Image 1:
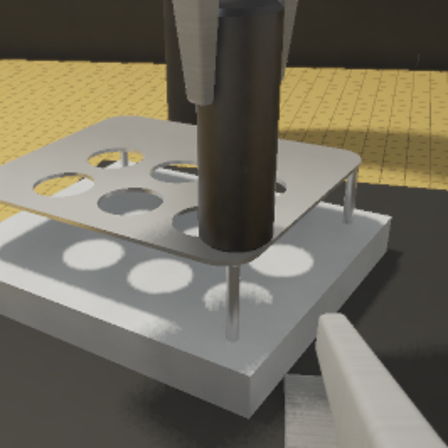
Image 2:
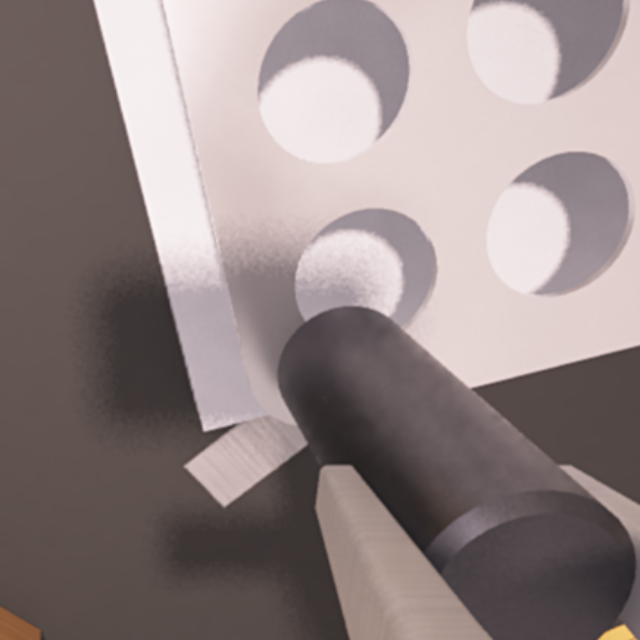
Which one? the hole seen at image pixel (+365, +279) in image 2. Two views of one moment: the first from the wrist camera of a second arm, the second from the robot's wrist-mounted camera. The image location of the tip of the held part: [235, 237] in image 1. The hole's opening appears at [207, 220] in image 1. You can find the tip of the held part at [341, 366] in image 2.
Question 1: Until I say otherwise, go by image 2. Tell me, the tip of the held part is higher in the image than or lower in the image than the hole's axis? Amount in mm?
18.6 mm lower

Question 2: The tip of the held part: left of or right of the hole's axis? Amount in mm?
2.8 mm left

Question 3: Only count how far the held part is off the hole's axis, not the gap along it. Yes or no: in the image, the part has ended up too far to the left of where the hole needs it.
Yes

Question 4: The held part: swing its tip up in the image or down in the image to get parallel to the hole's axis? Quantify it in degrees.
0°
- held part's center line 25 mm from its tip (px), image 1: [236, 174]
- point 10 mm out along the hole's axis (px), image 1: [207, 196]
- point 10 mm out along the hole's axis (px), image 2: [381, 292]
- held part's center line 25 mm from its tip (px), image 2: [378, 413]
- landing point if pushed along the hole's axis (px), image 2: [340, 366]
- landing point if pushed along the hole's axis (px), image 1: [235, 238]

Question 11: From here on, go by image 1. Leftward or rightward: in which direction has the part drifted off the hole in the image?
Rightward

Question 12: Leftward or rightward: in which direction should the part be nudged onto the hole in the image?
Leftward
